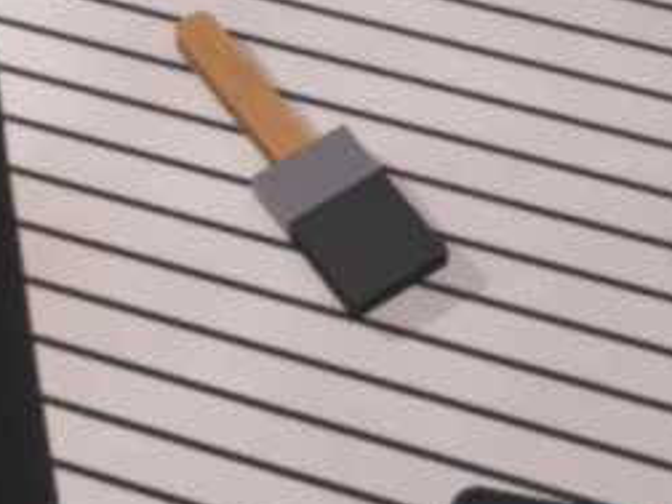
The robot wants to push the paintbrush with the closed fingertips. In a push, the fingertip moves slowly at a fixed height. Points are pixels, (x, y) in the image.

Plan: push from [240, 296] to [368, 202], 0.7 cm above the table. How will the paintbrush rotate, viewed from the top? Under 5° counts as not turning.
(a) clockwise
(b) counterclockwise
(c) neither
b
